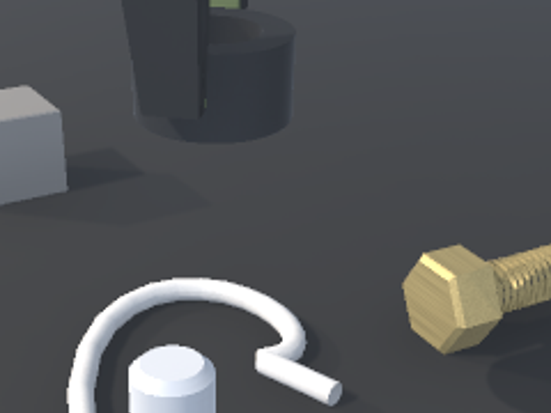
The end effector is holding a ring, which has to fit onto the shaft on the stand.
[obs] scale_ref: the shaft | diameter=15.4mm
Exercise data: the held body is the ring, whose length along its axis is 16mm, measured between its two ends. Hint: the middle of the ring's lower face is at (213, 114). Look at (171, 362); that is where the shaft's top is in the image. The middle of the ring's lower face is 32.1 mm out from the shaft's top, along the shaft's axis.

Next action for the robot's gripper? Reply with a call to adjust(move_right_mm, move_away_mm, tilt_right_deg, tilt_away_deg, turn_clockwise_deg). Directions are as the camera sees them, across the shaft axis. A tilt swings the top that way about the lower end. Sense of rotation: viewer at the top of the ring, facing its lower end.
adjust(-8.1, -35.6, 0, 0, 0)
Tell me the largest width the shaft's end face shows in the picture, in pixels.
65
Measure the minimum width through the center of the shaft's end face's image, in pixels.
35
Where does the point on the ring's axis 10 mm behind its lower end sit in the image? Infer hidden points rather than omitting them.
(213, 61)
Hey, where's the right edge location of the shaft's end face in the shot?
(204, 362)
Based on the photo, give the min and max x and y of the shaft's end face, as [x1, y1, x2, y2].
[139, 345, 203, 380]
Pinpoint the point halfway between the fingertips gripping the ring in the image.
(196, 78)
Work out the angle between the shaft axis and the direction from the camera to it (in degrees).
57
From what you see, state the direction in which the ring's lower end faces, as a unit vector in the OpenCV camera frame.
[-0.03, 0.82, 0.57]
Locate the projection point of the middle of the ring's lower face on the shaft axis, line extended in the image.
(166, 193)
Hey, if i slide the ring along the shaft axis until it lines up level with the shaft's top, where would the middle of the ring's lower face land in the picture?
(213, 267)
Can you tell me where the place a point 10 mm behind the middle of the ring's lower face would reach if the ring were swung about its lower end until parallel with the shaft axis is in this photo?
(213, 61)
